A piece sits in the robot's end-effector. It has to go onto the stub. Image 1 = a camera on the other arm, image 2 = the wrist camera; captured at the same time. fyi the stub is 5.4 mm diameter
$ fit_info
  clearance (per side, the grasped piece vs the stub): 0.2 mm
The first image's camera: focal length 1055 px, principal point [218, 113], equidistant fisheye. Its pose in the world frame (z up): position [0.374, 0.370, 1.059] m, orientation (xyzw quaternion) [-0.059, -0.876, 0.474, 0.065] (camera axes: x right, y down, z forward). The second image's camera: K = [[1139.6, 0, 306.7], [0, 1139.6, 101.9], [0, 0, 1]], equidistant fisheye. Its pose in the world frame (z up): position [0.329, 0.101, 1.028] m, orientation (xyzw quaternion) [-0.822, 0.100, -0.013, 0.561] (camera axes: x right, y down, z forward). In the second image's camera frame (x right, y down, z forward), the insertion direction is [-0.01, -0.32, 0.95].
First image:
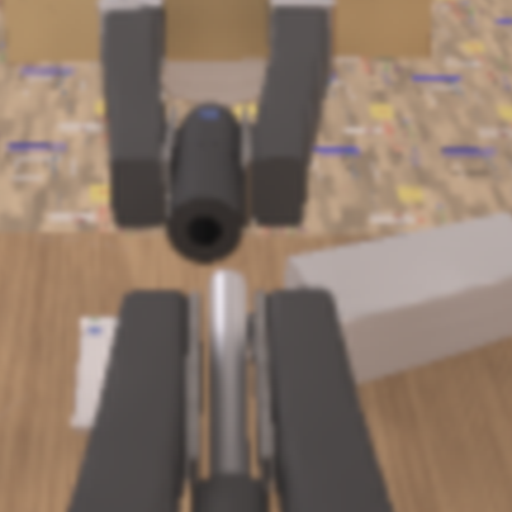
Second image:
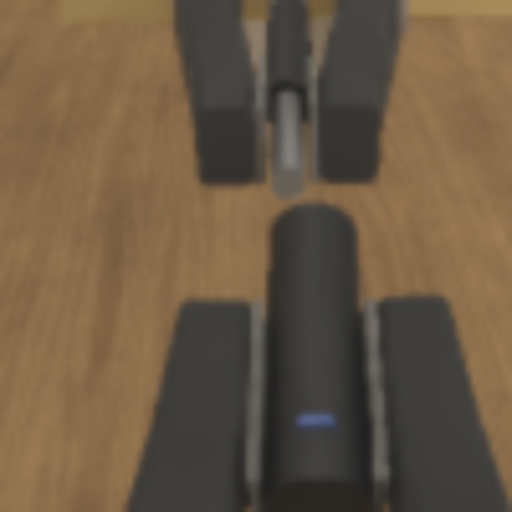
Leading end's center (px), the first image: [204, 231]
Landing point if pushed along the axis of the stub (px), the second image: [311, 195]

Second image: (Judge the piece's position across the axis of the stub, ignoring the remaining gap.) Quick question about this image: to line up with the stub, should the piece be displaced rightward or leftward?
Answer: It should be displaced leftward.

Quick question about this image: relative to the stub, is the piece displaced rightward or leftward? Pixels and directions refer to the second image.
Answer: It's displaced rightward.
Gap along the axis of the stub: 0.0141 m
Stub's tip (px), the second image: [287, 182]
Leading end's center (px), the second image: [313, 234]
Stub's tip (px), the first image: [227, 283]
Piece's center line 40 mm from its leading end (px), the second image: [316, 464]
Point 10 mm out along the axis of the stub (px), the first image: [226, 238]
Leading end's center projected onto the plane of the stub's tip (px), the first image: [204, 293]
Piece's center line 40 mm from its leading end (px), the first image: [209, 143]
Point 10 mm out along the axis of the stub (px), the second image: [287, 209]

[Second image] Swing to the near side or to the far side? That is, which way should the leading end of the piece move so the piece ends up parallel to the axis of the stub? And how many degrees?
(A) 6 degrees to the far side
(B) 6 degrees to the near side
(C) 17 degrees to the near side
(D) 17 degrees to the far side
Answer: D
